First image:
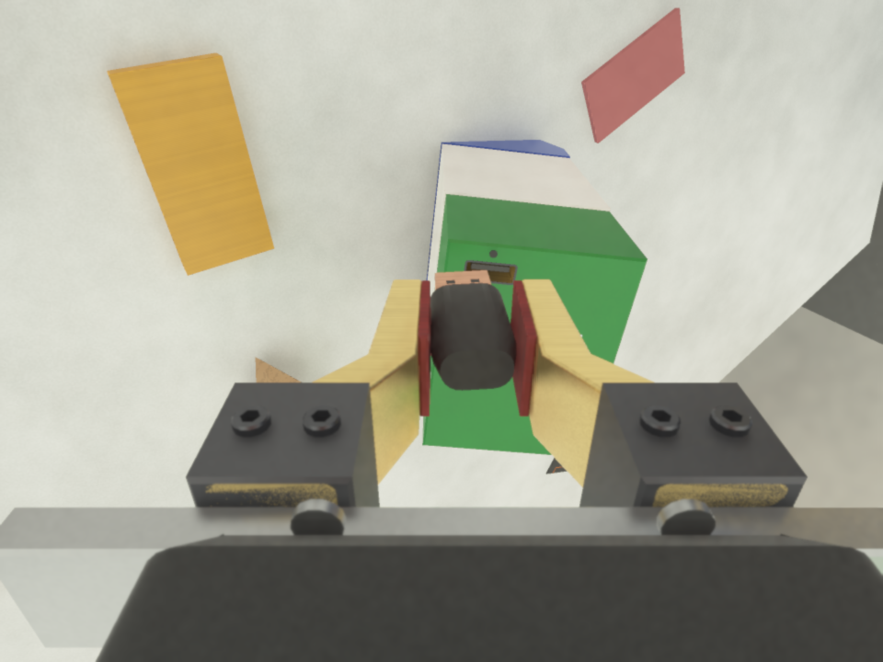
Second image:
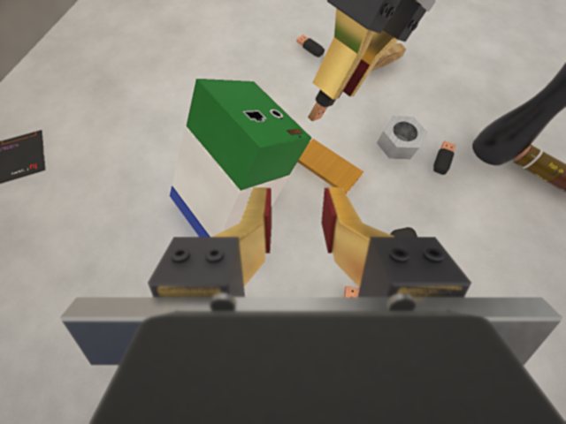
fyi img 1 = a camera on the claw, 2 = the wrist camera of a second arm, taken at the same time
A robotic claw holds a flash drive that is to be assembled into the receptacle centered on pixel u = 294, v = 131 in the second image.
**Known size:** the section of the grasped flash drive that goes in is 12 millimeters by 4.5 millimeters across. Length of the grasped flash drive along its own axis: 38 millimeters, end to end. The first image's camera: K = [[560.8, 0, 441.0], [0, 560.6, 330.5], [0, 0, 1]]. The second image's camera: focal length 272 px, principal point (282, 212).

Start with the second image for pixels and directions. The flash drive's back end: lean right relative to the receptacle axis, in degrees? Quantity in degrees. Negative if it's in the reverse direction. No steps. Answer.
1

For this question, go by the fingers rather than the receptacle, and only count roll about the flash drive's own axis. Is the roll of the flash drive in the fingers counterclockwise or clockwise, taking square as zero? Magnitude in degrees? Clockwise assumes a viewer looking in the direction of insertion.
2° counterclockwise
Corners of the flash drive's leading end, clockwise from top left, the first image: (434, 272), (487, 269), (487, 287), (435, 290)
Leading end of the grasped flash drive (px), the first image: (461, 280)
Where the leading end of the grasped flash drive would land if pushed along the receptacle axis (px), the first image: (459, 258)
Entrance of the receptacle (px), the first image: (490, 272)
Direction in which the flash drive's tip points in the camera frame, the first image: [-0.04, -0.48, 0.87]

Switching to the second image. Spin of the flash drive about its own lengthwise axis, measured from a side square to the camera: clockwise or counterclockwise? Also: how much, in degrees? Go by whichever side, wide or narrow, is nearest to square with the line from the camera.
19° clockwise
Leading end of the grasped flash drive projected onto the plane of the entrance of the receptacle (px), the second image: (305, 133)
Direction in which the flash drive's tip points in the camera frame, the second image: [-0.42, 0.59, 0.69]
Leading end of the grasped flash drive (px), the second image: (314, 118)

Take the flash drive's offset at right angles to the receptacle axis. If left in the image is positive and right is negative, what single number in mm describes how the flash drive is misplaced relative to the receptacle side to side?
-6.7 mm

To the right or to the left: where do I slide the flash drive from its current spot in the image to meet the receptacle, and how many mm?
To the left, 6.7 mm
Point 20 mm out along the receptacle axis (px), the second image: (309, 105)

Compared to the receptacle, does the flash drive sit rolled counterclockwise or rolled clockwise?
Counterclockwise

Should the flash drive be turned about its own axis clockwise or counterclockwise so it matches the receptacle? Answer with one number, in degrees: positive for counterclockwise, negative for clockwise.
-9
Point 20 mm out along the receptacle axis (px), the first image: (497, 311)
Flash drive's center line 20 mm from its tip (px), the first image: (468, 321)

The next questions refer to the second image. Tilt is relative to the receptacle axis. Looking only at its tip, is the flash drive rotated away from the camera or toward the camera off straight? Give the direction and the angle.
Away from the camera, 3°

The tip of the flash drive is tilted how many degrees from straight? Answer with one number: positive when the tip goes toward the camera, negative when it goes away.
-3°

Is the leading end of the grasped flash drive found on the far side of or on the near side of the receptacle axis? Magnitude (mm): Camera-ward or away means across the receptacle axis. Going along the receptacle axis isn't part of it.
5.7 mm to the far side

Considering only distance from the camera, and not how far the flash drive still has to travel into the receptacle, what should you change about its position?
Move it closer to the camera
